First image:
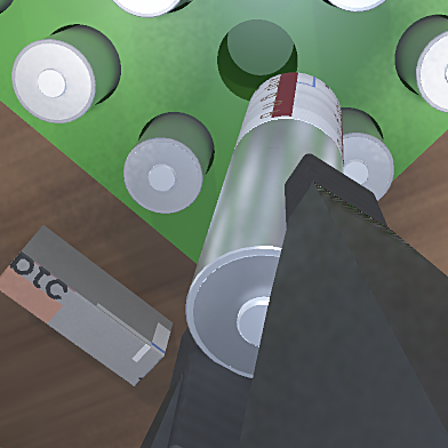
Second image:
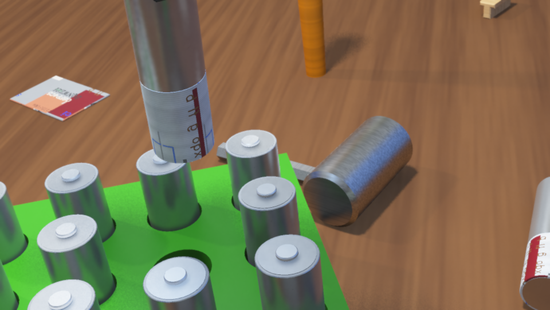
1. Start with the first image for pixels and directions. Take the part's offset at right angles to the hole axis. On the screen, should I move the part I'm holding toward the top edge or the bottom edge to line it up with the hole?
top
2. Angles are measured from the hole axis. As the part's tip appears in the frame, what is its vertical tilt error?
Tip tilted up
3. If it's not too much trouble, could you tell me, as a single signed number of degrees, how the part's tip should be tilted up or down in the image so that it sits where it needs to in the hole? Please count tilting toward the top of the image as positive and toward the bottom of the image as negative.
-7°
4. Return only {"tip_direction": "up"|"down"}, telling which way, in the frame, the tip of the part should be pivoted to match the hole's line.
{"tip_direction": "down"}
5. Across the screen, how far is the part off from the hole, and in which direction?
7.9 mm to the right
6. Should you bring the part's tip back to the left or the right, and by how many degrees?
The left, 4°
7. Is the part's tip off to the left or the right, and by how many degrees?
The right, 4°
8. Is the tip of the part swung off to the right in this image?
Yes.
